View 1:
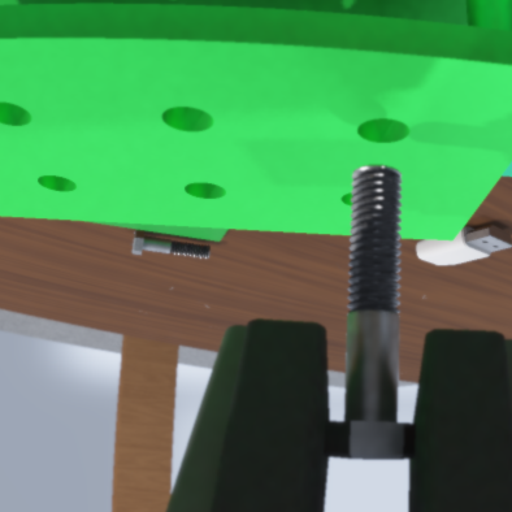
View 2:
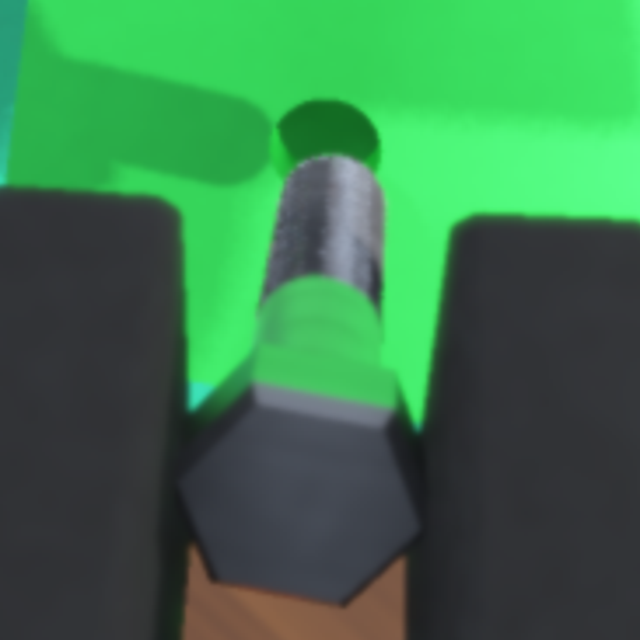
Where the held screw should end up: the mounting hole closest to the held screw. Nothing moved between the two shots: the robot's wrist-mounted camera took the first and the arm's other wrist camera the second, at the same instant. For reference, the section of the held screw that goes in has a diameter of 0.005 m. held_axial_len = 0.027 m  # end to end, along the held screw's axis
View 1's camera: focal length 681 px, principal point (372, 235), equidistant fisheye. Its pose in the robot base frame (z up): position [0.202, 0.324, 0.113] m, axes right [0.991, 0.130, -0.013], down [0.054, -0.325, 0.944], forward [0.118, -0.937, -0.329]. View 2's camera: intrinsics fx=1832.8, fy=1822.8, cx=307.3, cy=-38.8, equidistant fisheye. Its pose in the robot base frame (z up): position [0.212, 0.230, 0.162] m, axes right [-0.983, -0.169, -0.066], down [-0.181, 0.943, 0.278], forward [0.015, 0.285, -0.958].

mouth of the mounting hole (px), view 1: (383, 131)
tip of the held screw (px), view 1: (377, 173)
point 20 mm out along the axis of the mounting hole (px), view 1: (381, 326)
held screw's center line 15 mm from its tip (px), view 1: (373, 325)
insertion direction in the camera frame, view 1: [0.01, -0.94, 0.33]
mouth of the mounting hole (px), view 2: (325, 150)
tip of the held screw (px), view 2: (332, 203)
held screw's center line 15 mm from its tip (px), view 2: (316, 344)
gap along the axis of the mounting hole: 4.9 mm
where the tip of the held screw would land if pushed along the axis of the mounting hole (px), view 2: (337, 161)
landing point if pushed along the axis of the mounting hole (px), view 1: (377, 128)
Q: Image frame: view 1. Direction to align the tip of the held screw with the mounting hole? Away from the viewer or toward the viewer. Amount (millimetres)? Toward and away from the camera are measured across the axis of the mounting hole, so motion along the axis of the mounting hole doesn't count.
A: 0.5 mm away
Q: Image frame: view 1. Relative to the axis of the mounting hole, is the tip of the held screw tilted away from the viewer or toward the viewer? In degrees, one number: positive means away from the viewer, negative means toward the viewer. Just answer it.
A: -2.7
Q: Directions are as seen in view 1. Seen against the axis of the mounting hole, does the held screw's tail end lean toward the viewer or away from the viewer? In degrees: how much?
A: 2.7 degrees away
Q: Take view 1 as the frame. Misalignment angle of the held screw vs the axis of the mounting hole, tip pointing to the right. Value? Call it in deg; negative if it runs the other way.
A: 0.8
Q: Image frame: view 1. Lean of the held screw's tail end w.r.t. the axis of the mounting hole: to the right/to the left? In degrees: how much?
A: 0.8 degrees left
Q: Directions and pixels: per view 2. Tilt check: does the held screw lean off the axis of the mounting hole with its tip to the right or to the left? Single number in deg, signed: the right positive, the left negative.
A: -0.5
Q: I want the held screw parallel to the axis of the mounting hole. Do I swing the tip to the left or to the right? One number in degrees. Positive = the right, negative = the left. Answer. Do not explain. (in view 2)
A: 0.5
